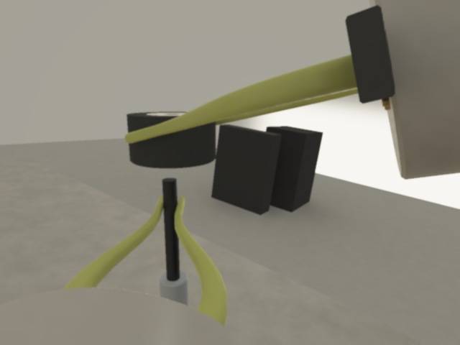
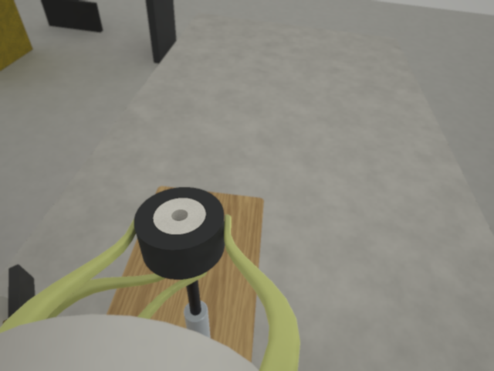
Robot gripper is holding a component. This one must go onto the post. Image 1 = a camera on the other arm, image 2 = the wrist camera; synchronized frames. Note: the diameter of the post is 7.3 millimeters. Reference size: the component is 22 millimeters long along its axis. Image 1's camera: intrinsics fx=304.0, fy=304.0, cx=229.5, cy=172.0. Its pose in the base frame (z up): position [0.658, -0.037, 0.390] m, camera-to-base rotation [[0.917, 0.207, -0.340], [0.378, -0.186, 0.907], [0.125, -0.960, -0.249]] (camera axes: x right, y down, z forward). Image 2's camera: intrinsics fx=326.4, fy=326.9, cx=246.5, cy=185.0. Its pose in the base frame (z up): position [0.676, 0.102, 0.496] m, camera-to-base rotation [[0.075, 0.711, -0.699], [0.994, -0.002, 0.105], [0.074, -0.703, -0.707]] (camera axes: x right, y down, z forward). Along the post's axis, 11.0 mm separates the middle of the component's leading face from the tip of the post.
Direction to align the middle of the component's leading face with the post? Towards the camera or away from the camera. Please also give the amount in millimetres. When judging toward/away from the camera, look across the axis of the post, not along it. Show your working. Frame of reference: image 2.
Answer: Image 2: leading end at (184, 246), post at (188, 254)
Image 1: leading end at (173, 159), post at (169, 179)
Let g be the gap along the axis, d the offset away from image 2's camera, and s the offset to the right in image 2
s ≈ -1.4 mm
In image 2 it looks 4.4 mm out along the axis: 0.64 g + 0.77 d = 4.4
In image 1 it looks 9.9 mm out along the axis: 0.96 g + 0.11 d + 0.24 s = 9.9
Solving: g = 11.1 mm, d = -3.5 mm
=> Away, 3.5 mm
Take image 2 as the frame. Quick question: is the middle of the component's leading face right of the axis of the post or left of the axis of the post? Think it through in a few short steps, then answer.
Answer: Leading end at (184, 246), post at (188, 254)
Gap along the axis ≈ 11.0 mm
Pushed straight on, it lands at (186, 259)
Its miss has a component of 2.7 px left
Scale that way ≈ 1.94 px/mm
Offset = 2.7 / 1.94 = 1.4 mm
=> Left
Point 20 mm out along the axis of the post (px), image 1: (167, 140)
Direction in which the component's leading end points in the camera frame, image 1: [-0.01, 0.97, 0.25]
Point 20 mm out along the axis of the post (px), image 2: (184, 228)
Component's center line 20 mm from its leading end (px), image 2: (180, 217)
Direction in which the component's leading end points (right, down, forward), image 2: [-0.03, 0.78, 0.63]
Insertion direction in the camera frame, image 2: [-0.03, 0.78, 0.63]
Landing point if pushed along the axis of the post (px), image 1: (174, 180)
